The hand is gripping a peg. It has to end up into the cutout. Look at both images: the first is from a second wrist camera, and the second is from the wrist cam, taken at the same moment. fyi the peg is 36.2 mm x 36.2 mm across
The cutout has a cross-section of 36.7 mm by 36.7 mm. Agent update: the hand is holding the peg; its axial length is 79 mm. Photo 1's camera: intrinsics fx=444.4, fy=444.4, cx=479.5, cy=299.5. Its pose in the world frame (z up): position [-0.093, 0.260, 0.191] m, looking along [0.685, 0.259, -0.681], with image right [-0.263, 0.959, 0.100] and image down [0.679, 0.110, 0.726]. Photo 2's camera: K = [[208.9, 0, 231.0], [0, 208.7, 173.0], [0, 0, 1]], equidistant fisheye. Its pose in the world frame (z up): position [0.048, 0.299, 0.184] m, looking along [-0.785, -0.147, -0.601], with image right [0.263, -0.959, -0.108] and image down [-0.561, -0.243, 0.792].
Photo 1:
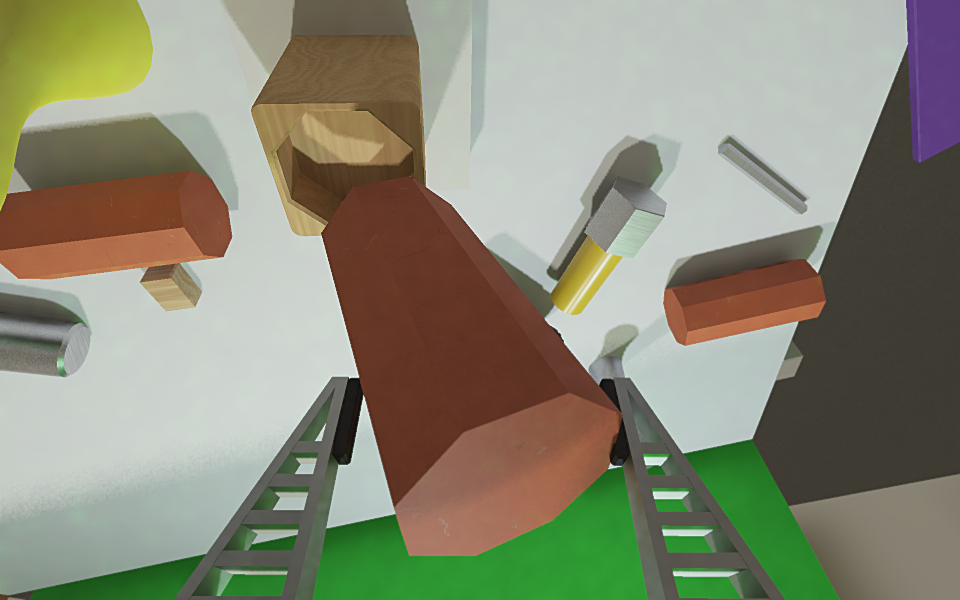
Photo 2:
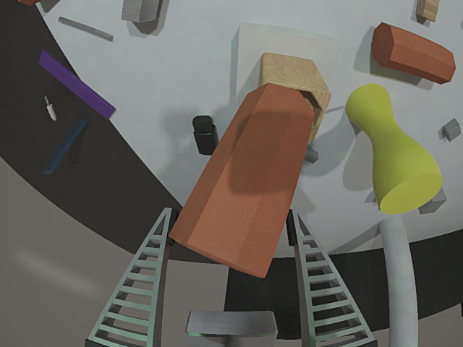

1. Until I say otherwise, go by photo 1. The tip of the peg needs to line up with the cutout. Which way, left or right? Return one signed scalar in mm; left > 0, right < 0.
13.9

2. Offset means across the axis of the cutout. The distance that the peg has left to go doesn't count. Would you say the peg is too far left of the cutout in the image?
No

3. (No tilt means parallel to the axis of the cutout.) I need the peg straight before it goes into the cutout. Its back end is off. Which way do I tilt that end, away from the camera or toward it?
Away from the camera.

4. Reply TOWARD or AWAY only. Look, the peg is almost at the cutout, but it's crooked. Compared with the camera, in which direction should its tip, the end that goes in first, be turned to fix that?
TOWARD

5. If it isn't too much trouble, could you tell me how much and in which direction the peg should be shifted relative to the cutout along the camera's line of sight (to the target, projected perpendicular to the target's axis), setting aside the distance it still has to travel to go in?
8.6 mm toward the camera

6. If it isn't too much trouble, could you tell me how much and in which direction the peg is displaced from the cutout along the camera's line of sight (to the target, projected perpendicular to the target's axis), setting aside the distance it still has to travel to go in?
8.6 mm away from the camera

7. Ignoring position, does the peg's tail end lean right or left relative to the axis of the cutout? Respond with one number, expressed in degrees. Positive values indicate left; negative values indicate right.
-14

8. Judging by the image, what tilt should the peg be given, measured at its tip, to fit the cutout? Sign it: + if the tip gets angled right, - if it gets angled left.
14°
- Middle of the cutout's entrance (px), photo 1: (349, 176)
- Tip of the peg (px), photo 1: (393, 241)
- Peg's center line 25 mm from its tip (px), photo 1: (417, 290)
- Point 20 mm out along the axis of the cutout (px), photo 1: (342, 218)
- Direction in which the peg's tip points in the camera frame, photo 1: [-0.38, -0.57, 0.73]
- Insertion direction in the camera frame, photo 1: [-0.10, -0.73, 0.68]
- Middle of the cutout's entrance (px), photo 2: (291, 115)
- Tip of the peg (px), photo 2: (278, 112)
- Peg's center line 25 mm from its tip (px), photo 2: (265, 147)
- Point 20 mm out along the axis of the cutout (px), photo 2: (295, 136)
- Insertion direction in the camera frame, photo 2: [0.11, -0.79, 0.60]
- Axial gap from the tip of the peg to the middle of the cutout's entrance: 15.9 mm
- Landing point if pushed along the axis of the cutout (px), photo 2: (277, 97)
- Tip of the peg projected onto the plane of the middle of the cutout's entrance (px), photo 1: (394, 208)

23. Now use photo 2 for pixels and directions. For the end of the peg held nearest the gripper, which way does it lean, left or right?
left

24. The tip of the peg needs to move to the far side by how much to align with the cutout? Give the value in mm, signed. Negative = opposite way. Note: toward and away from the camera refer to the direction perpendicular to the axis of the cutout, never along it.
14.6

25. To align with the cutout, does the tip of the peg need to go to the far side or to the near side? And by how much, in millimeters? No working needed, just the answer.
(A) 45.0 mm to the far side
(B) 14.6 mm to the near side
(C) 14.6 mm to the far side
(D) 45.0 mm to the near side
C
